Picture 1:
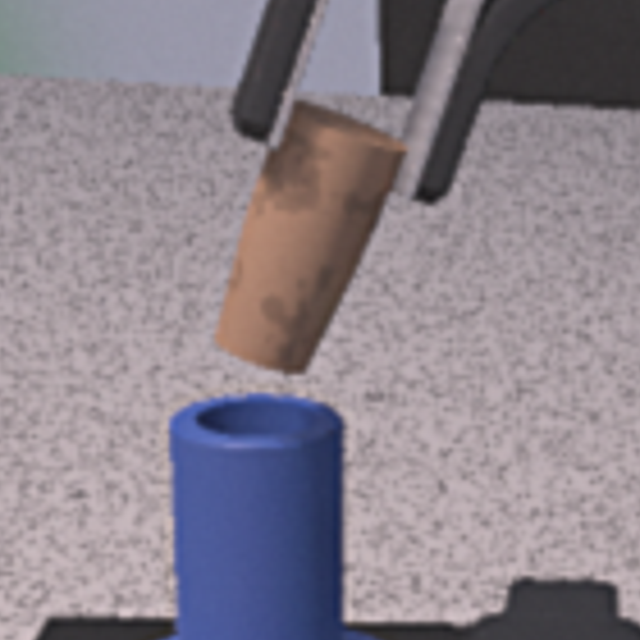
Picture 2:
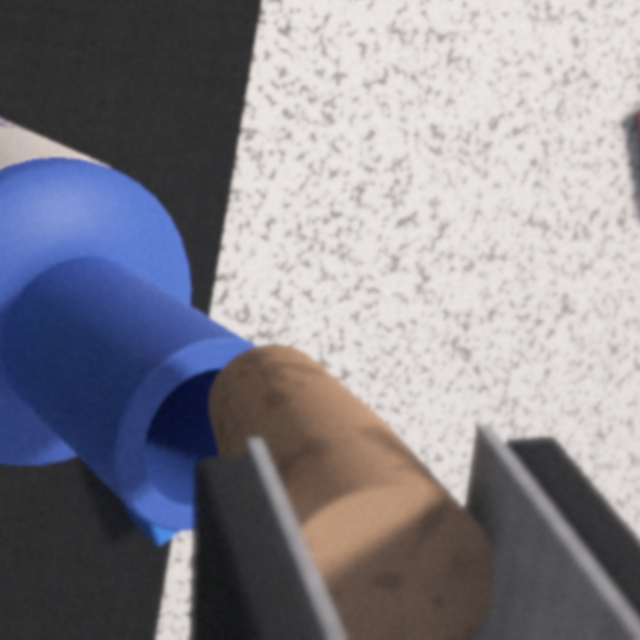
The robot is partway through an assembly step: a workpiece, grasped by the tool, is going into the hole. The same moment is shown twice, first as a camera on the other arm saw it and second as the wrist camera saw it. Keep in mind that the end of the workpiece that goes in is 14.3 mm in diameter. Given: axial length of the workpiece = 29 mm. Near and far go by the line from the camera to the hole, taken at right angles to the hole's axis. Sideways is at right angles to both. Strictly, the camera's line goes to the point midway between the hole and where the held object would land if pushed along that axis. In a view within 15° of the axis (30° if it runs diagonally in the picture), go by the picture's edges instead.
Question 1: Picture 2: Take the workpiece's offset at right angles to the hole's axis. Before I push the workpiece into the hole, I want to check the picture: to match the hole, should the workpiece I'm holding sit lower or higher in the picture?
lower
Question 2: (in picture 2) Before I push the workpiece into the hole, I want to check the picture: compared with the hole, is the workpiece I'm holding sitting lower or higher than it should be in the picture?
higher
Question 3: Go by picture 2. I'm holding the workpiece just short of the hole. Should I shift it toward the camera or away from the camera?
I should shift it away from the camera.
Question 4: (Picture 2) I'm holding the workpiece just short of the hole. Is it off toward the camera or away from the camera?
It's off toward the camera.
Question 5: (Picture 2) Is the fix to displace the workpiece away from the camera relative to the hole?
Yes
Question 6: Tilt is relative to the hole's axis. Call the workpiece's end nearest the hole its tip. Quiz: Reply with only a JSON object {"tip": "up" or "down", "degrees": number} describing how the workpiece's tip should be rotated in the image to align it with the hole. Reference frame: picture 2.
{"tip": "down", "degrees": 12.9}
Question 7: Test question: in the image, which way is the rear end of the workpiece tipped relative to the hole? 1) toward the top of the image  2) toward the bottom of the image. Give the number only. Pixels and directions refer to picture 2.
2
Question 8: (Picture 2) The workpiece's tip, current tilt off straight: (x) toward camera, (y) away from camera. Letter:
y
